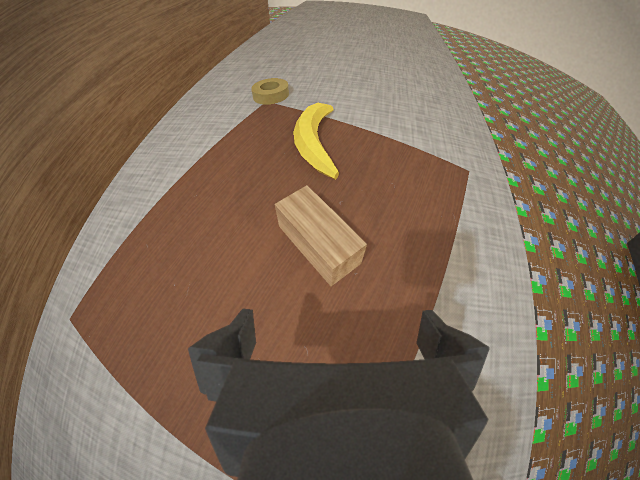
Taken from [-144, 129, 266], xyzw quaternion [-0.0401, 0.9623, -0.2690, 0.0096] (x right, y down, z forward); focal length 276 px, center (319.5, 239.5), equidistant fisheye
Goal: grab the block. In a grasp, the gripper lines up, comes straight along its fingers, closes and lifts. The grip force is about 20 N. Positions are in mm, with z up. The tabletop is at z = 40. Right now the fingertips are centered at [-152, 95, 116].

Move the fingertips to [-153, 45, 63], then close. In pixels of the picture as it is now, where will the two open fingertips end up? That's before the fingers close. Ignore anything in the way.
[279, 281] and [395, 282]

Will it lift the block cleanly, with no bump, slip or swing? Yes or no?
No
